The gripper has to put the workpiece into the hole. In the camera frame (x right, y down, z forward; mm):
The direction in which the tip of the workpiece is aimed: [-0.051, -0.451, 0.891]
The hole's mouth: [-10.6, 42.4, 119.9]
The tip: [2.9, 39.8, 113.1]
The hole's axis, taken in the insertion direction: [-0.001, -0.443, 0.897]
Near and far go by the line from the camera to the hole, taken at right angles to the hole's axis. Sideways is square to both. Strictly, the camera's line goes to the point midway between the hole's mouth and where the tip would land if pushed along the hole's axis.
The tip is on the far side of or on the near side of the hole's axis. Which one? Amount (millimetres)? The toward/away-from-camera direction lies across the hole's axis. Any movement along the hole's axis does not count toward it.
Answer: Near side, 5.9 mm
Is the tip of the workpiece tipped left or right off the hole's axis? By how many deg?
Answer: Left, 3°
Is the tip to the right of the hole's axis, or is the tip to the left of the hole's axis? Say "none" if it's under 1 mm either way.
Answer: Right
